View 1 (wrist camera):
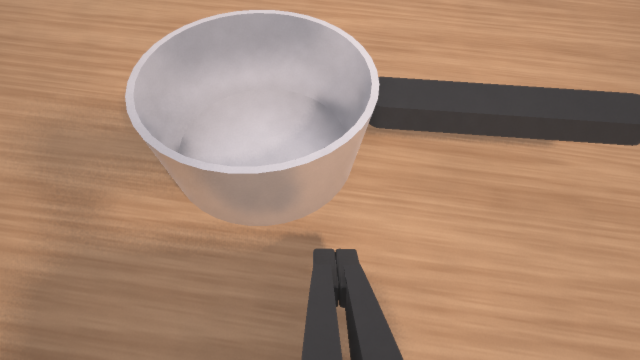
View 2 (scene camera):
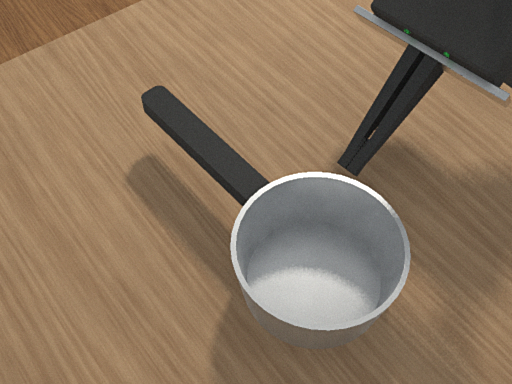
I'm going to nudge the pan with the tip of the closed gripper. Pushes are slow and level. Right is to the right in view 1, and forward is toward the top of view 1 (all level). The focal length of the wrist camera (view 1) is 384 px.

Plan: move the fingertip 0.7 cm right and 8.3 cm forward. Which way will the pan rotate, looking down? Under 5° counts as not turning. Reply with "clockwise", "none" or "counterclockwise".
counterclockwise

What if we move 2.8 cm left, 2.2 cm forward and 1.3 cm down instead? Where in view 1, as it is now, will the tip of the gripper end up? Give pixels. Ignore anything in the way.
(272, 226)

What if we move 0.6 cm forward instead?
(334, 244)

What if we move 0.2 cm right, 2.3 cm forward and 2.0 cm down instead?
(334, 232)

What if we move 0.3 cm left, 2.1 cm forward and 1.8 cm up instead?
(328, 190)
